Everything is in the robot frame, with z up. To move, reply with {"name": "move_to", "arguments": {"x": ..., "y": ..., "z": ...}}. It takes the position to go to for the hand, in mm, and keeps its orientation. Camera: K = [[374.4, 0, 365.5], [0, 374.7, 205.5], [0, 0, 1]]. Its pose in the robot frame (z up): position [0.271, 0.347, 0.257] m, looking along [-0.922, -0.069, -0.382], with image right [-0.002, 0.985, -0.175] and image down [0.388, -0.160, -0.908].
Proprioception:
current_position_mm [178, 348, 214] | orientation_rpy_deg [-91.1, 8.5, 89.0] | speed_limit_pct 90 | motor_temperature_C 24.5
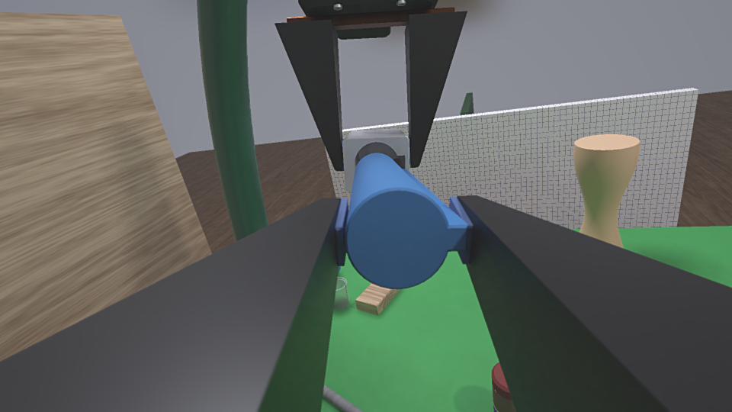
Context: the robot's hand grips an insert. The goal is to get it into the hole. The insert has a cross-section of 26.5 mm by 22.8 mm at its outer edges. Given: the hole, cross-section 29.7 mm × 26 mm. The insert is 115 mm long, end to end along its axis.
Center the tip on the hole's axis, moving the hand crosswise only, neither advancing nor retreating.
{"name": "move_to", "arguments": {"x": 178, "y": 348, "z": 215}}
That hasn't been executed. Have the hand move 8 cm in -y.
{"name": "move_to", "arguments": {"x": 178, "y": 268, "z": 214}}
